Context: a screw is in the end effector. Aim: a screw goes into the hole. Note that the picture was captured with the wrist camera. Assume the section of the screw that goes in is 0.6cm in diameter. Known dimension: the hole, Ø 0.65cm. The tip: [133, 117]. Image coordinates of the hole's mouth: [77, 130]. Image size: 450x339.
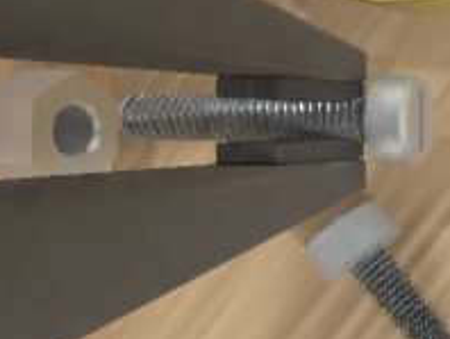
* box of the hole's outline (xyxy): [56, 105, 97, 155]
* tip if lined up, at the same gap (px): [140, 131]
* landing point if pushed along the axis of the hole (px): [69, 116]
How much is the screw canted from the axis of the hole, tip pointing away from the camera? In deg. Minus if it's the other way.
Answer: 0
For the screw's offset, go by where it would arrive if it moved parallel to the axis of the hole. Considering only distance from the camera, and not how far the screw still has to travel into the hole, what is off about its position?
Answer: It is too close to the camera
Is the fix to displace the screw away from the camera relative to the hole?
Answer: Yes
